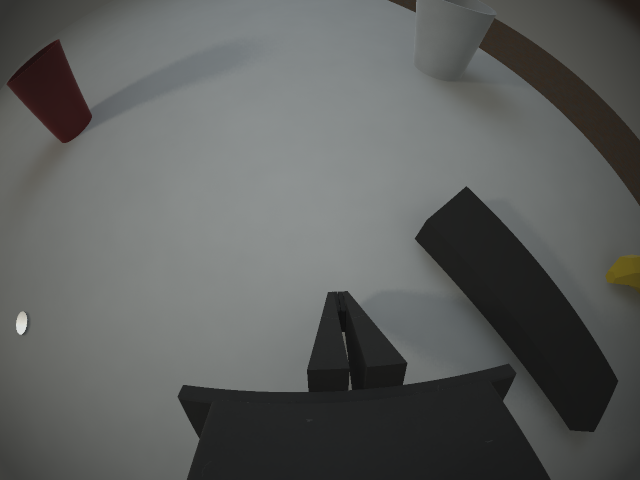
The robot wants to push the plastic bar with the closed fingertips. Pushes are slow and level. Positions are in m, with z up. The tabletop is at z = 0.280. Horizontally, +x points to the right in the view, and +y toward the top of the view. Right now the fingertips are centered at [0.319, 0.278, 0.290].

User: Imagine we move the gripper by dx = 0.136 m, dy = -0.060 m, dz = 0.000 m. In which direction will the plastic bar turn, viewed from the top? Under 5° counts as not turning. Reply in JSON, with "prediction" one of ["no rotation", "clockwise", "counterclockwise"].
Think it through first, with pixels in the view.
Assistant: The push goes from [337, 301] to [559, 380].
In the view, it goes mostly right.
The center of mass is at [535, 318].
The push's line passes below the center of mass.
Pushing right, below the center of mass, turns it counterclockwise.
Answer: {"prediction": "counterclockwise"}

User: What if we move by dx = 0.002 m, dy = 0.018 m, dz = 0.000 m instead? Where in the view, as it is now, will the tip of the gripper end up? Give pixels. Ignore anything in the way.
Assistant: [340, 268]
